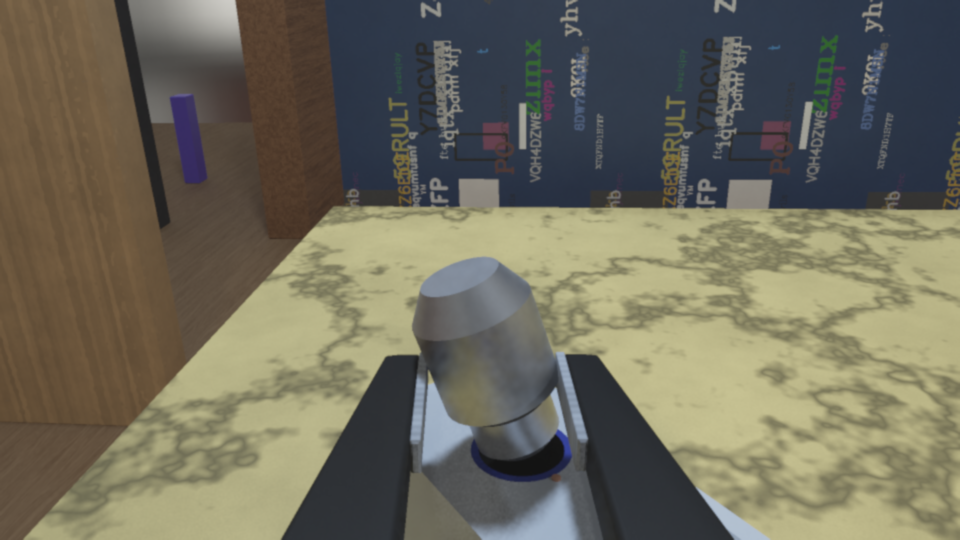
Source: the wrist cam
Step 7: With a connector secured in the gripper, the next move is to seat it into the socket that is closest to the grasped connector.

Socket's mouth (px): (521, 448)
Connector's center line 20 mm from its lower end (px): (492, 364)
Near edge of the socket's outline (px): (521, 476)
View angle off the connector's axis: 56°
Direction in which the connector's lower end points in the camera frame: [0.32, 0.88, 0.35]
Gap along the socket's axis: 2.1 mm
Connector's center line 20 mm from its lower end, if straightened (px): (521, 360)
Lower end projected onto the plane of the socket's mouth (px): (521, 448)
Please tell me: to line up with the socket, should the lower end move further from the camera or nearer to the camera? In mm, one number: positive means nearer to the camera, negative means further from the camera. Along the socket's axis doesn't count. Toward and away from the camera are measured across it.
0.0
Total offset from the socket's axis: 0.1 mm
